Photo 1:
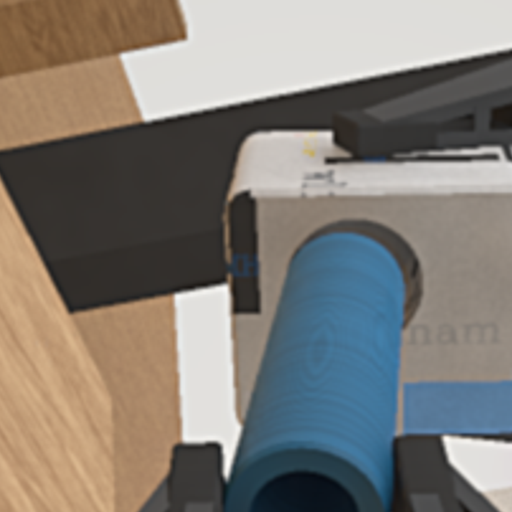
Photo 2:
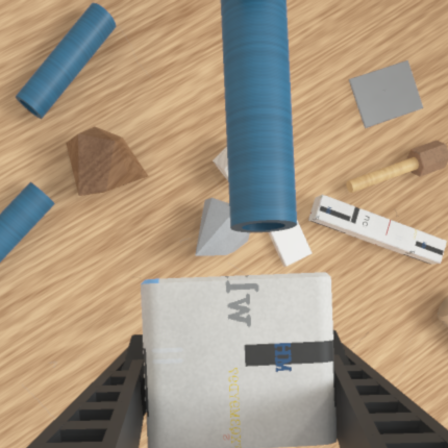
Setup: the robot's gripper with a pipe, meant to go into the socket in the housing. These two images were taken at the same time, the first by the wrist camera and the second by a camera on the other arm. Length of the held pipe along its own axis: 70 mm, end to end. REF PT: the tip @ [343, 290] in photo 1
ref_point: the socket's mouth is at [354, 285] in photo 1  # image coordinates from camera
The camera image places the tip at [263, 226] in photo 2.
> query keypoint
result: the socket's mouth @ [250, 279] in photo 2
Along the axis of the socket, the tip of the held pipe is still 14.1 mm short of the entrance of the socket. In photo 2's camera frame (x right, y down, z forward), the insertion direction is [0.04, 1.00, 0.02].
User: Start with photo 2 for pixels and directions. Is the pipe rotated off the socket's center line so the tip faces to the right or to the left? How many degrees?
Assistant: 0°
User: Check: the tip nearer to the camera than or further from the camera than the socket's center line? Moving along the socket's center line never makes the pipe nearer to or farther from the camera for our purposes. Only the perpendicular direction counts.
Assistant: Further
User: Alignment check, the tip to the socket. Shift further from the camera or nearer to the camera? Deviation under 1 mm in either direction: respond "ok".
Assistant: Nearer
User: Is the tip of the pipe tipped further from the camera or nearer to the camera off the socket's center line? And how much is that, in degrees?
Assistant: 3° nearer
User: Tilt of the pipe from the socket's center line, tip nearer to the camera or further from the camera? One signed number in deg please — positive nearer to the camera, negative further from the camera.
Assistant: 3
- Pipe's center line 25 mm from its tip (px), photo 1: [332, 354]
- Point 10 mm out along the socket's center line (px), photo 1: [354, 307]
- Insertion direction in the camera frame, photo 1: [0.01, -0.43, 0.90]
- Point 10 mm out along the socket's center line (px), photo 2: [249, 241]
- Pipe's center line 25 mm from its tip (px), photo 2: [259, 134]
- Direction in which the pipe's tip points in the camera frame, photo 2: [0.04, 1.00, -0.04]
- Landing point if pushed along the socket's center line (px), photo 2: [265, 279]
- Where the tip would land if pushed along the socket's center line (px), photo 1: [343, 260]
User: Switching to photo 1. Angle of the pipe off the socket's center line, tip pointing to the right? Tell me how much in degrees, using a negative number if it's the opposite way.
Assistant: 3
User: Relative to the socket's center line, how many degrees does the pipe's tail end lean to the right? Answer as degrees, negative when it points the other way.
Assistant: -3
